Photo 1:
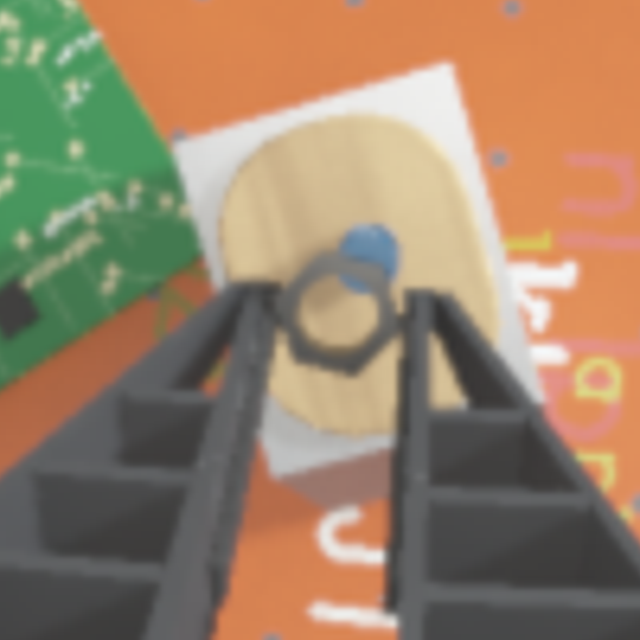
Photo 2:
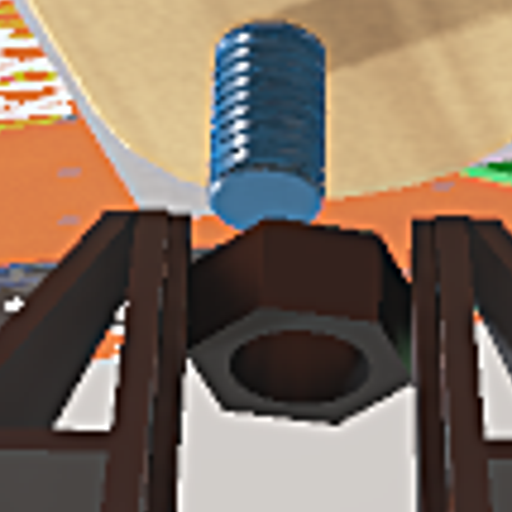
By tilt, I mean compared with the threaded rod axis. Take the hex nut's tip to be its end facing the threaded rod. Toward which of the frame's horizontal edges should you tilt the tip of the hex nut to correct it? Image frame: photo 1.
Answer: Toward the top edge
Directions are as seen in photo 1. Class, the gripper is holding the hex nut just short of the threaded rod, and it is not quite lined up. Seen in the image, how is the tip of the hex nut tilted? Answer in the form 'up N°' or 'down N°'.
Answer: down 2°
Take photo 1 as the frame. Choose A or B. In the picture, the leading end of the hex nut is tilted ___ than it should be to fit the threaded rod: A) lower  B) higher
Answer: A
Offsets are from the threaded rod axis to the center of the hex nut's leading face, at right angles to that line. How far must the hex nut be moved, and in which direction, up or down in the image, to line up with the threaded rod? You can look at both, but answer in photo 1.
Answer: 3.2 mm up
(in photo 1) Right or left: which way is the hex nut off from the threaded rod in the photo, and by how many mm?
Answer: Left, 2.1 mm
